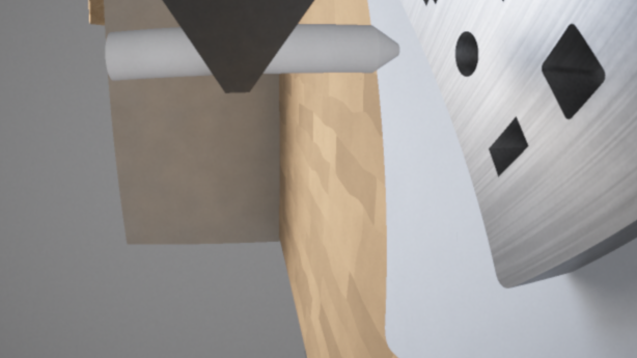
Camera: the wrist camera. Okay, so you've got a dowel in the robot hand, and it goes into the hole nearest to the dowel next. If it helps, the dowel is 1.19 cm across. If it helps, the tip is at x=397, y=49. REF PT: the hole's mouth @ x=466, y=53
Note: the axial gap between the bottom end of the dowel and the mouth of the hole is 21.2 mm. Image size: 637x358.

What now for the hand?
It's lined up and straight, so push it straight in.
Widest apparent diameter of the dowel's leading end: 13 px
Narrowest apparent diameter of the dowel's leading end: 5 px
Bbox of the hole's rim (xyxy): [455, 31, 478, 77]
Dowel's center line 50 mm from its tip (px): x=195, y=51
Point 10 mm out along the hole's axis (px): x=435, y=52
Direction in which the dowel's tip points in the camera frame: [1.00, -0.03, -0.01]
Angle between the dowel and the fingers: 90 deg
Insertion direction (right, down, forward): [1.00, -0.03, -0.01]
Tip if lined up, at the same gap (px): x=397, y=50
